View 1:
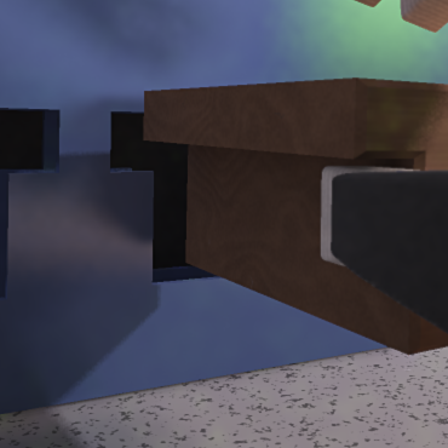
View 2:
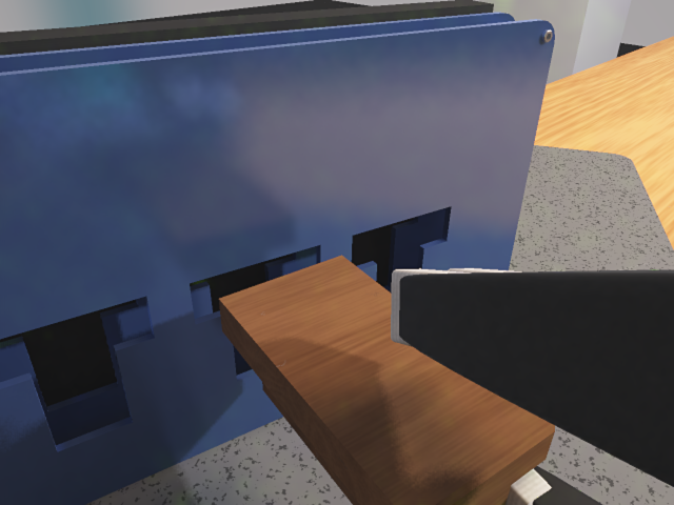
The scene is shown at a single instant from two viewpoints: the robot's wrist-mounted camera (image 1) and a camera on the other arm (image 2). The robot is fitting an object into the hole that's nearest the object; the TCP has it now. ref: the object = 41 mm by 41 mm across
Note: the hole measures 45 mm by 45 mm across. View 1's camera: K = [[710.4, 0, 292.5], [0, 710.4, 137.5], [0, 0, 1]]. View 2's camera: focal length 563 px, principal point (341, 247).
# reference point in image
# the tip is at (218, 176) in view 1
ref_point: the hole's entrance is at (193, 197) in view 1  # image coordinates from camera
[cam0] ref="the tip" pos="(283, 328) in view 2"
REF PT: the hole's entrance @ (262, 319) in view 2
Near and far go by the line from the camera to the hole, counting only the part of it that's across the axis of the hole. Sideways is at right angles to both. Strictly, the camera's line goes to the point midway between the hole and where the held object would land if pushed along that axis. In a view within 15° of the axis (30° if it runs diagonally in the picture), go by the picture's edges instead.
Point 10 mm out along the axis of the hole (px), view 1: (208, 200)
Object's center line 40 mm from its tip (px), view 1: (310, 191)
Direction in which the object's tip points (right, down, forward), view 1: [-0.55, -0.03, 0.83]
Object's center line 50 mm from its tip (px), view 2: (385, 436)
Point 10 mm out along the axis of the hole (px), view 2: (276, 336)
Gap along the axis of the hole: 14.9 mm
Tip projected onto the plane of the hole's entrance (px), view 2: (263, 303)
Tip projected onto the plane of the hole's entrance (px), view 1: (195, 173)

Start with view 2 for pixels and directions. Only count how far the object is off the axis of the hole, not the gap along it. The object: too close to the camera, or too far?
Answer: Too close

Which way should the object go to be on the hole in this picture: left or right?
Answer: left

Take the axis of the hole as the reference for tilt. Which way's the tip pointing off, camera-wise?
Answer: Toward the camera.

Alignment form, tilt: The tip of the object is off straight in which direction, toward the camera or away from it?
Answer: The tip is off straight by 2° toward the camera.
